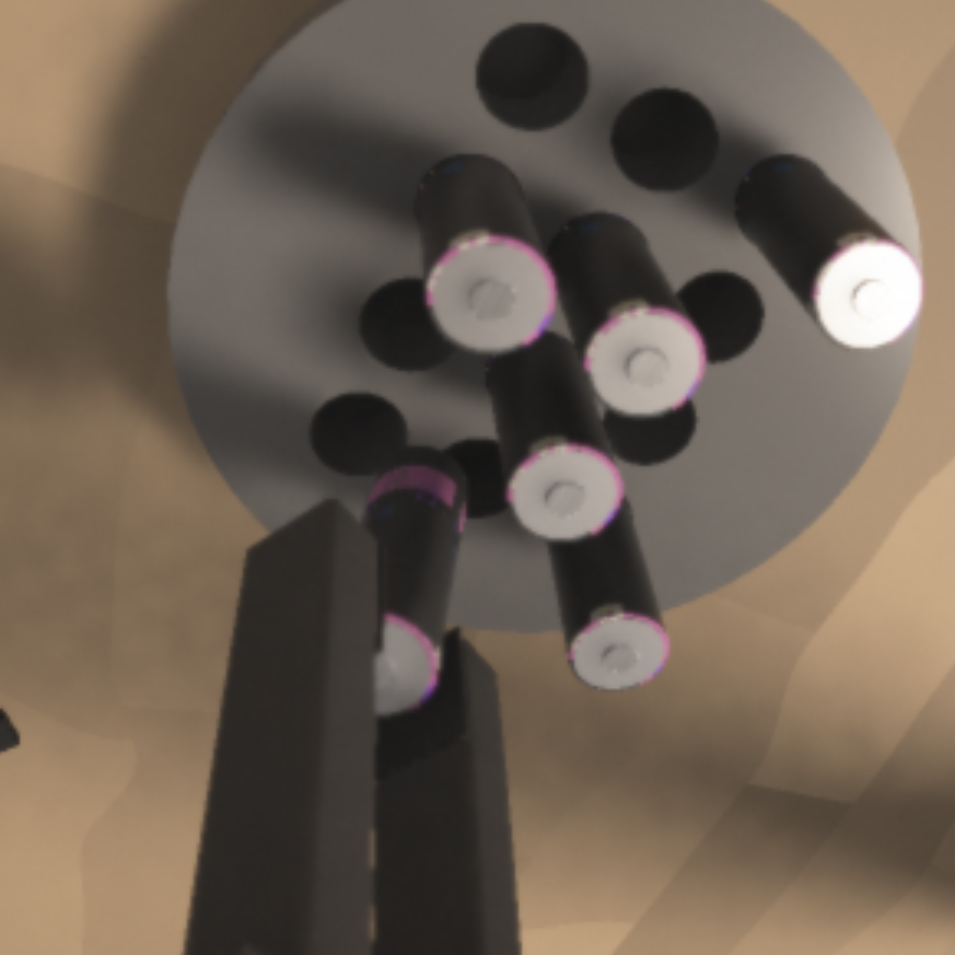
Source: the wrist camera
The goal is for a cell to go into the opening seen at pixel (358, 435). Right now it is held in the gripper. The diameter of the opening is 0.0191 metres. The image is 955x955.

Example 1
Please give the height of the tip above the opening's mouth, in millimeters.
1.9 mm

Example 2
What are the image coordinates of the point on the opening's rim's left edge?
(309, 435)

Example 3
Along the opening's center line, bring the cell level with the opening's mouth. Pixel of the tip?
(421, 482)

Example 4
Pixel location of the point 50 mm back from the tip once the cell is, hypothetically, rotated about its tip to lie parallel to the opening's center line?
(429, 658)

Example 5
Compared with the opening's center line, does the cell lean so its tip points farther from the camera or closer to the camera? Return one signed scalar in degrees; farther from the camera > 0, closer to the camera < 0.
9.4

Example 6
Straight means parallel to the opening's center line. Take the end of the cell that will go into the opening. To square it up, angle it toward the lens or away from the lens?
Toward the lens

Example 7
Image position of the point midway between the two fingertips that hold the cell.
(377, 611)

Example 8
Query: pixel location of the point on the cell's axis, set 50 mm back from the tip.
(388, 616)

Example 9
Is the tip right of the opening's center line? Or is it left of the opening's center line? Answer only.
right

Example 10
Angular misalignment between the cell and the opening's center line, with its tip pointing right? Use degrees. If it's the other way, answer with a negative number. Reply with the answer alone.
7.6

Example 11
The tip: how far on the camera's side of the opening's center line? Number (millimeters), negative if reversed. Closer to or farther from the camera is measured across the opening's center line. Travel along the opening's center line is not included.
-11.1

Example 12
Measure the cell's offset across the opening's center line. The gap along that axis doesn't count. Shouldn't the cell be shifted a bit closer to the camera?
Yes

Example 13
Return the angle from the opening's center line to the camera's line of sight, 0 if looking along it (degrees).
30.6°

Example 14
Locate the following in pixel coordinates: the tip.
(422, 488)

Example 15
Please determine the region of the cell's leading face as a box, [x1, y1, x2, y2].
[376, 445, 468, 529]
